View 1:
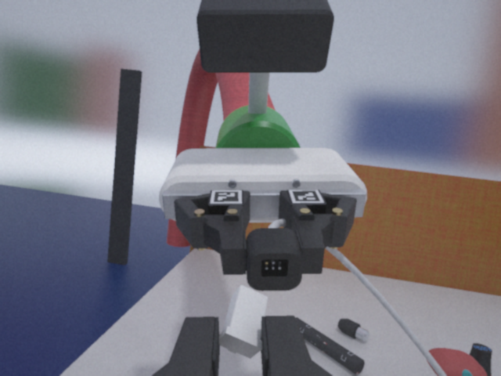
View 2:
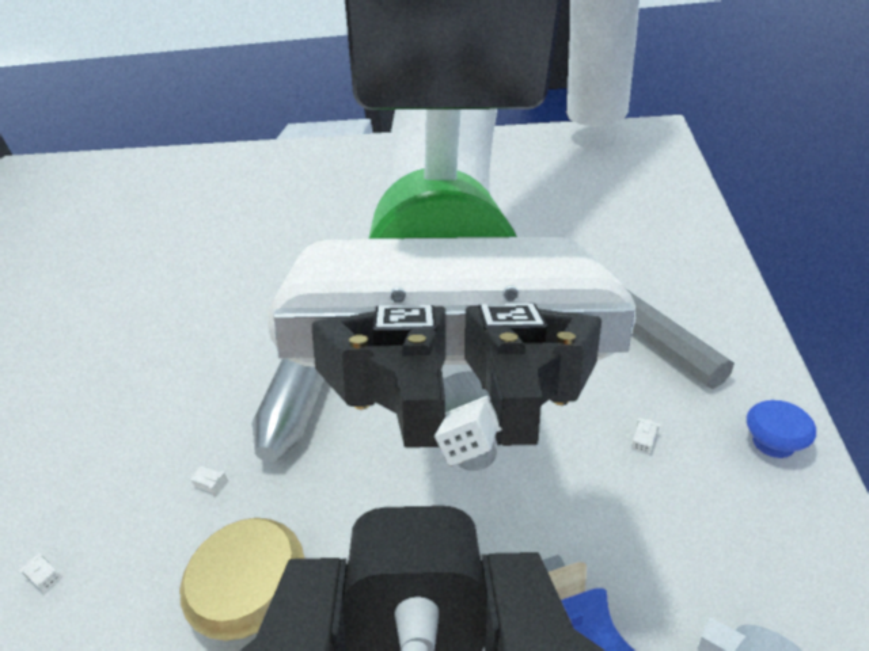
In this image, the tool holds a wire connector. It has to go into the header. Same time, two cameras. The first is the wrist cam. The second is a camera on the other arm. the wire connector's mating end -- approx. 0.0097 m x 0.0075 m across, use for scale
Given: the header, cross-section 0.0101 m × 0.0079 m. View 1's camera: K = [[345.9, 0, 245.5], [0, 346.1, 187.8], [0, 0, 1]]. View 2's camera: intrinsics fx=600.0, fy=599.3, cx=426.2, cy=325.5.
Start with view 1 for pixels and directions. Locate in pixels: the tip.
(250, 295)
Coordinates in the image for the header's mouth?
(274, 268)
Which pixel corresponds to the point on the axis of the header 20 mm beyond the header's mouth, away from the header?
(280, 305)
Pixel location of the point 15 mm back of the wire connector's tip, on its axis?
(239, 341)
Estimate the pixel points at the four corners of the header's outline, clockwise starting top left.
(261, 259), (288, 259), (287, 276), (261, 276)
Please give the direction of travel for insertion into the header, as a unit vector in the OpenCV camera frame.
[-0.02, -0.40, 0.92]
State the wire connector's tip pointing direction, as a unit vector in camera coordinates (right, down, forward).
[0.21, -0.62, 0.76]
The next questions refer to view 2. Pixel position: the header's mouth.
(415, 537)
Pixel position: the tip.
(462, 443)
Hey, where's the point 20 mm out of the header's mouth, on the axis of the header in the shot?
(414, 467)
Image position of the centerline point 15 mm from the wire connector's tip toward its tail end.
(471, 422)
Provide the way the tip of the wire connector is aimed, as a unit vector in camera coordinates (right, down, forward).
[-0.20, 0.13, -0.97]
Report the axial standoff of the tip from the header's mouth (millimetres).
21.0 mm
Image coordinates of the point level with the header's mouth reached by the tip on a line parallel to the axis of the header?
(473, 512)
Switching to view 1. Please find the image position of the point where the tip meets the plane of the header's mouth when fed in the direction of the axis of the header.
(248, 257)
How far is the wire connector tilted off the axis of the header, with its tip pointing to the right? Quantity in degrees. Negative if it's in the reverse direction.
14
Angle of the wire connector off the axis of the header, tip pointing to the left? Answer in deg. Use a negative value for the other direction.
-14
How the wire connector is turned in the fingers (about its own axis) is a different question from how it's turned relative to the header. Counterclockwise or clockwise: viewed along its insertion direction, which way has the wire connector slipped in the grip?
It has slipped clockwise in the grip.
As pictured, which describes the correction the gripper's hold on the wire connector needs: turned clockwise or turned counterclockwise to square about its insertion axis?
It needs to be turned counterclockwise.
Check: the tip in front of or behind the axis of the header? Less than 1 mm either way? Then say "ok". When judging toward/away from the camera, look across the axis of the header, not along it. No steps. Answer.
In front
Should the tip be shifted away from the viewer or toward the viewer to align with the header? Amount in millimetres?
Away, 6.1 mm
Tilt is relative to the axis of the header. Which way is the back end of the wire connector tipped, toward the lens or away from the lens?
Away from the lens
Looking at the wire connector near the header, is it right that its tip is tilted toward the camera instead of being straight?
Yes
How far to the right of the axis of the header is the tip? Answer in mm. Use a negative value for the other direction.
-9.4
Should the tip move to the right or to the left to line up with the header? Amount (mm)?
Right, 9.4 mm
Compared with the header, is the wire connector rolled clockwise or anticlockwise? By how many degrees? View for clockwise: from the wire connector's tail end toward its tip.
Clockwise, 26°
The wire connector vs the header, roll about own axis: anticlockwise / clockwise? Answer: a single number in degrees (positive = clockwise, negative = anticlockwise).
26
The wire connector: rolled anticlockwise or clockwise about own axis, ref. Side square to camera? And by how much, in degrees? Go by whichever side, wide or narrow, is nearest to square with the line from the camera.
Clockwise, 18°
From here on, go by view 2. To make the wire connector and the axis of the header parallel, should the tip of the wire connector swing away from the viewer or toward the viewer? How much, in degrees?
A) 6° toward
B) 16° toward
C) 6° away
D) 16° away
D
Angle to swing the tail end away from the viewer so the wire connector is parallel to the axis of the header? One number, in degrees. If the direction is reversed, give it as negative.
-16
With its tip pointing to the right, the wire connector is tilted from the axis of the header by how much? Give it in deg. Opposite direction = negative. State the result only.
-12
